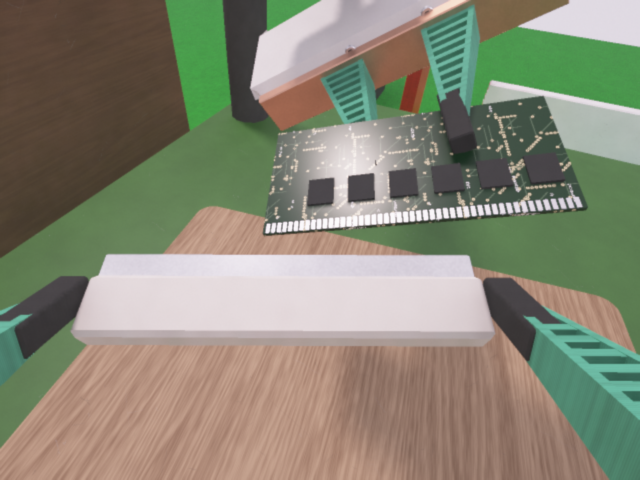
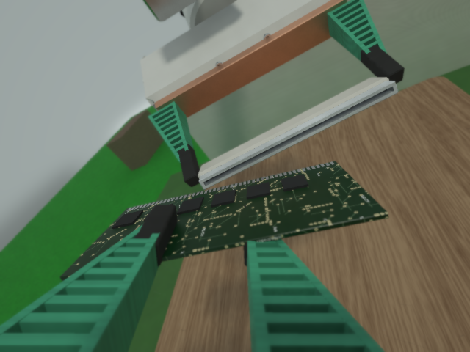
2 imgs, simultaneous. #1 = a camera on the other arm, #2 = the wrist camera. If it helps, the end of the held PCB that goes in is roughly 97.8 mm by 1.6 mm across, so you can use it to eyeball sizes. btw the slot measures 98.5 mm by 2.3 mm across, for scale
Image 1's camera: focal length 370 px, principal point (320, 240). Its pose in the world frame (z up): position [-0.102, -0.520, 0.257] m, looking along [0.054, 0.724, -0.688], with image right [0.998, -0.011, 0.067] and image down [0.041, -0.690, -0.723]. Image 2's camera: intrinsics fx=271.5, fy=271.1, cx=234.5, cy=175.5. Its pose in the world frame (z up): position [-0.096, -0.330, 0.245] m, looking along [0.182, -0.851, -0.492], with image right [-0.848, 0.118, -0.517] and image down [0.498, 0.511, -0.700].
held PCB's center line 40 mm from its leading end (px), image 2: (213, 234)

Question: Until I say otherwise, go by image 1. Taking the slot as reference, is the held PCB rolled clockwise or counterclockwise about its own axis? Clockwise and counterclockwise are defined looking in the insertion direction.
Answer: clockwise
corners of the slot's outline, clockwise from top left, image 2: (206, 180), (388, 88), (390, 93), (208, 184)
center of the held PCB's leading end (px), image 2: (225, 187)
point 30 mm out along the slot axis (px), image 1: (292, 181)
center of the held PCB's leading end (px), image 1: (409, 223)
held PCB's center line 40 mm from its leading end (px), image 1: (402, 133)
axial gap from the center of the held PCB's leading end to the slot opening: 14 mm
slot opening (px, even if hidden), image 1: (288, 259)

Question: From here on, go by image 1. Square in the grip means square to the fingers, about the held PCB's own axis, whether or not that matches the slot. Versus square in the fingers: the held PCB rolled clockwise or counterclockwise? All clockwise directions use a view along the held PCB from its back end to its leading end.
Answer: counterclockwise
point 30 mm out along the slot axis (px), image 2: (309, 156)
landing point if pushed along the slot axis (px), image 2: (226, 176)

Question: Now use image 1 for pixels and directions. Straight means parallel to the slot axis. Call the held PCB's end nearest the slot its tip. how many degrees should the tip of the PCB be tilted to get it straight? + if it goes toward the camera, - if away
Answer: +2°

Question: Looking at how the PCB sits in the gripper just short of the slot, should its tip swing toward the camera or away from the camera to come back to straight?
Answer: Its tip should swing 2° toward the camera.

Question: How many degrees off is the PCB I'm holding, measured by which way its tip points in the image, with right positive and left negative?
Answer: -3°
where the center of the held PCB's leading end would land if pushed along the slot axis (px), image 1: (416, 263)

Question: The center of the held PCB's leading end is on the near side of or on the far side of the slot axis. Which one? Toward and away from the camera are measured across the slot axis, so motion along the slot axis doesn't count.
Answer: far side

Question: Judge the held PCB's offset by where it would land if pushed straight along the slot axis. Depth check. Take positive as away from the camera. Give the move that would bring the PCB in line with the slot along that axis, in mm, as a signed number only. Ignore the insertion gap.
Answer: -5
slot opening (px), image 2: (293, 139)

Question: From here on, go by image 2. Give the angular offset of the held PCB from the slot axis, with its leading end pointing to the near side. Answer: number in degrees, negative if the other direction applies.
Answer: -1
